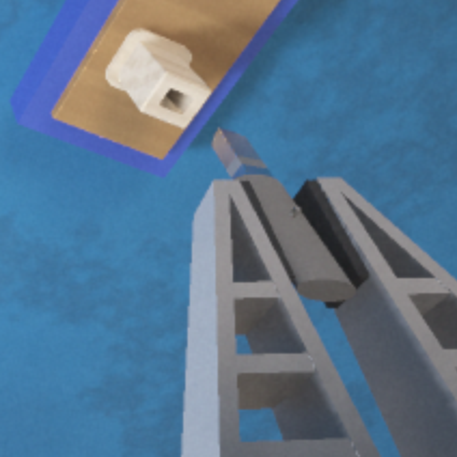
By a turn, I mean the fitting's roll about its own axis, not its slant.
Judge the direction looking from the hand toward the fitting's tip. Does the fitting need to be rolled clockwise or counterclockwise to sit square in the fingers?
counterclockwise

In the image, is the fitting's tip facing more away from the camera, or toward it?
away
